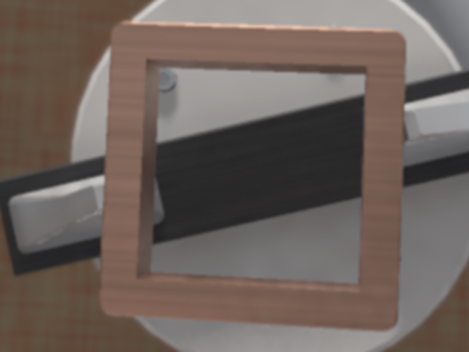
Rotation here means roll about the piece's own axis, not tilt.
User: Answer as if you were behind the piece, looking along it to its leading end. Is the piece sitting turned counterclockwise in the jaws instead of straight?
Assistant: Yes

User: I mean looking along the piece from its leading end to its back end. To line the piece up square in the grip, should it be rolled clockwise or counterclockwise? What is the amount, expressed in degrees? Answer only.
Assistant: Counterclockwise, 16°

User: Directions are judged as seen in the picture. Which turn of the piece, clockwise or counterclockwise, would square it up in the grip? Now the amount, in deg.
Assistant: Counterclockwise, 16°
